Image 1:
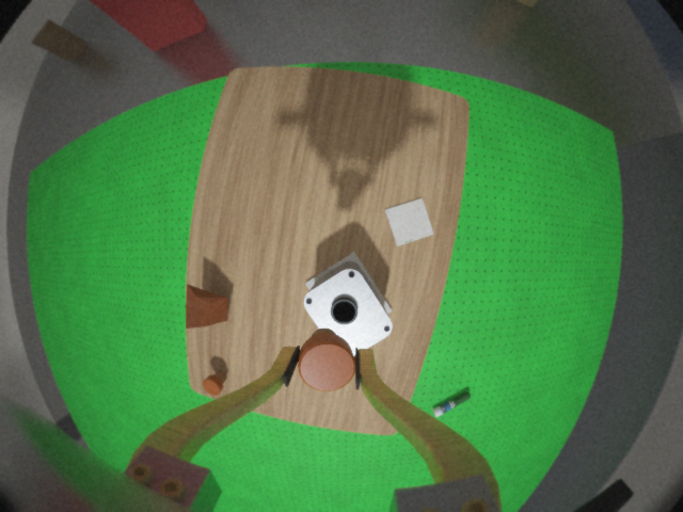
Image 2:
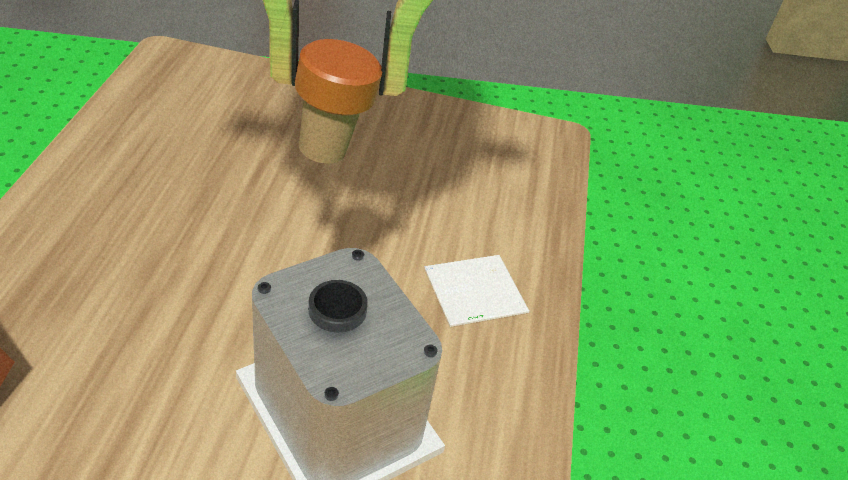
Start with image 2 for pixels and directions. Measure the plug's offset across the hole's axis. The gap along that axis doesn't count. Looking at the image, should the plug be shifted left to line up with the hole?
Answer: No
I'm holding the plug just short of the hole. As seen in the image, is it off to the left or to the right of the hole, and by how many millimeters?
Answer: To the left, 7.3 mm
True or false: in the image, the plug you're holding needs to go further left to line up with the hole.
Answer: False
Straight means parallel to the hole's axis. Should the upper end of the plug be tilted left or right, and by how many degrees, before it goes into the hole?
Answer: Left, 8 degrees
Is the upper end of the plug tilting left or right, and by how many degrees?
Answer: Right, 8 degrees
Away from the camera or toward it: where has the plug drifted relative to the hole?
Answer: Away from it
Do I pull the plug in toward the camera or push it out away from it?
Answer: Pull it in toward the camera, 4.6 mm.
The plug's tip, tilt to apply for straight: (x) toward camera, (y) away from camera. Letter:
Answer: y
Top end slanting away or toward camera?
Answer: away
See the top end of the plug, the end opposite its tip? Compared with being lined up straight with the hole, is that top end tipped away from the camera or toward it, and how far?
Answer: Away from the camera, 3 degrees.
